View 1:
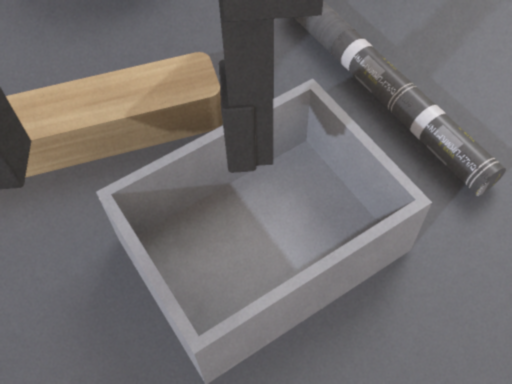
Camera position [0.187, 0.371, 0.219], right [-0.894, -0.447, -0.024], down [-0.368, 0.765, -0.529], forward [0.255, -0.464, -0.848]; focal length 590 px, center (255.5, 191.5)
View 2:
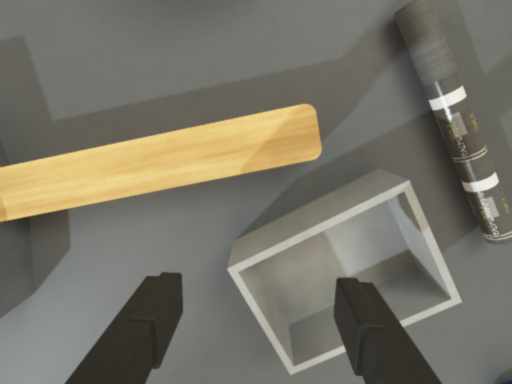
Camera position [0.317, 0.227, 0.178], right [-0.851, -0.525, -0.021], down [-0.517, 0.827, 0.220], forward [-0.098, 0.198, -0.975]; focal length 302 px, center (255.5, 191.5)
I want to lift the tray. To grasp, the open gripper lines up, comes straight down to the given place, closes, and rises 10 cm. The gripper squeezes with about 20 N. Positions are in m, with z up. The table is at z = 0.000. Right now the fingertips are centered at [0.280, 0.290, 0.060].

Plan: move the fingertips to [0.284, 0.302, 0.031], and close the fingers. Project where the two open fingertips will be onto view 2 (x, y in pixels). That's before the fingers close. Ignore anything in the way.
[179, 276] and [302, 279]

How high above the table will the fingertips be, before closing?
0.031 m

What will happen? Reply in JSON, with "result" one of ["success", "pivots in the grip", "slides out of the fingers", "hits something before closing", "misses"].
{"result": "success"}

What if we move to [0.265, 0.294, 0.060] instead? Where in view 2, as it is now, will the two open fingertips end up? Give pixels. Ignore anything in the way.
[207, 316] and [356, 321]

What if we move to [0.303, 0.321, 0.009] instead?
[147, 268] and [255, 271]

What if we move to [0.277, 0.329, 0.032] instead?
[167, 321] and [286, 325]

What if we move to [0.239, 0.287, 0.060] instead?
[265, 333] and [414, 338]
